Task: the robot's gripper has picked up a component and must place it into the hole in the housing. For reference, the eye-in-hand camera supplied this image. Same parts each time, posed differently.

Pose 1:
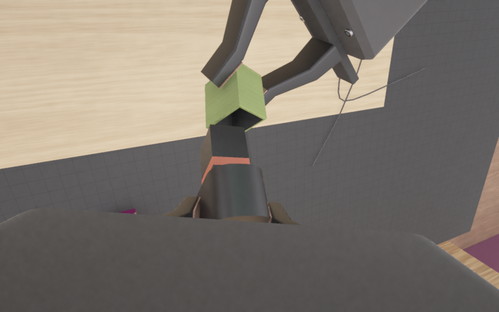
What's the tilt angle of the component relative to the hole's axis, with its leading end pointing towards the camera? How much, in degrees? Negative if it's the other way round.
-3

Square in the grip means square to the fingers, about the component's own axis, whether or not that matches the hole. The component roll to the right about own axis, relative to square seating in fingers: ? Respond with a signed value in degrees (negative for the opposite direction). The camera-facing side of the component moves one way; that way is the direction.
15

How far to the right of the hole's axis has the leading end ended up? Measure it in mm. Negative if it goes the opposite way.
-8.3

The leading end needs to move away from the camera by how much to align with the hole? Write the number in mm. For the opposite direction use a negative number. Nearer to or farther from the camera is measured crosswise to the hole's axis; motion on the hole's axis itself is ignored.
3.3
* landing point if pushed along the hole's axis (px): [220, 121]
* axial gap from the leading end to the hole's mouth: 10.4 mm

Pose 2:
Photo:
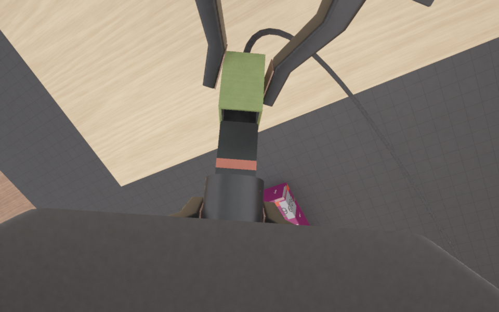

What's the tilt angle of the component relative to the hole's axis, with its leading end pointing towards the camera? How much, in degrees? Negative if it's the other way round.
0

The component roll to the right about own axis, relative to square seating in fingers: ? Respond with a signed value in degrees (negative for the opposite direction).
0

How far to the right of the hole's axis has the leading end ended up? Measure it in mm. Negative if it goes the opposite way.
0.0

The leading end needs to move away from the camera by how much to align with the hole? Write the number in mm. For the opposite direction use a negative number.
0.0
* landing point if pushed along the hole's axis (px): [239, 121]
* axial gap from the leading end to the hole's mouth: 5.3 mm

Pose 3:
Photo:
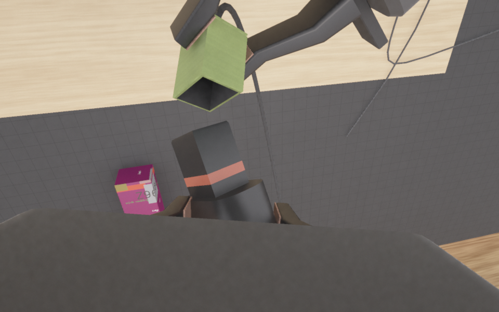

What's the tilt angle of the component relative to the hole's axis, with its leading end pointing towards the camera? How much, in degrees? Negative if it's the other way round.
19

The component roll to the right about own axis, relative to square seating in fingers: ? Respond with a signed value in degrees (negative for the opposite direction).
34

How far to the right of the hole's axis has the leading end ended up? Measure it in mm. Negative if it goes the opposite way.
-1.7

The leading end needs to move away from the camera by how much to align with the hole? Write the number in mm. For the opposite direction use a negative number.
-3.3
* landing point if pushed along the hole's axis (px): [202, 98]
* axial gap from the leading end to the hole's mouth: 15.4 mm

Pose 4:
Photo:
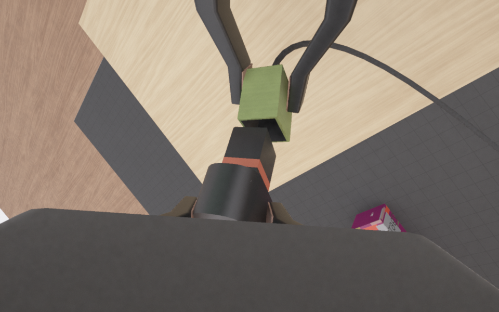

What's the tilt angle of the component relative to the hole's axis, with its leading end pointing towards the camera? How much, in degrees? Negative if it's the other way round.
-7

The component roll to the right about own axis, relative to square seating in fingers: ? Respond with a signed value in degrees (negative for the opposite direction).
-19

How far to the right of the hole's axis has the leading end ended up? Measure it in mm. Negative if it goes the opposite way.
-3.7

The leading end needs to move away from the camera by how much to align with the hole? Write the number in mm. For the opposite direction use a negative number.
-1.5
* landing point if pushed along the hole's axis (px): [257, 131]
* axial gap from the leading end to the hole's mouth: 5.0 mm

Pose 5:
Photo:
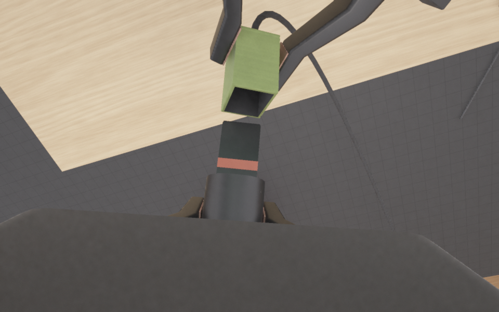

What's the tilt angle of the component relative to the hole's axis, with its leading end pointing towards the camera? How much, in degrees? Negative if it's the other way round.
0

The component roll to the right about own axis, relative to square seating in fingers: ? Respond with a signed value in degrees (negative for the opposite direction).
0

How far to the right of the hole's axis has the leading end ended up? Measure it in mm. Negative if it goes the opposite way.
-2.1

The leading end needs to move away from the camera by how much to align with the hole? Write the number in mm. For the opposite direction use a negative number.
-11.7
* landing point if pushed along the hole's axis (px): [242, 114]
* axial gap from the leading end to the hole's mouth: 9.4 mm

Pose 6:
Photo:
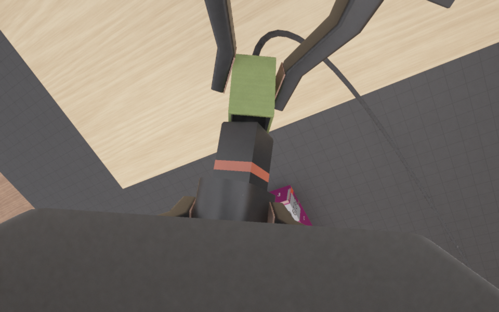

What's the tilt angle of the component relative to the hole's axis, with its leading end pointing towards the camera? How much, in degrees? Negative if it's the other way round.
6

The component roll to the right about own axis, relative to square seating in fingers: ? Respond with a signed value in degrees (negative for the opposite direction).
-25

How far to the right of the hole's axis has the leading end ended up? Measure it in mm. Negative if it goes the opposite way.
0.1

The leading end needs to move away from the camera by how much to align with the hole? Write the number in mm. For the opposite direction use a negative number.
0.0
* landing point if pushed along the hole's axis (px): [249, 127]
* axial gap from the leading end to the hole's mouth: 1.7 mm
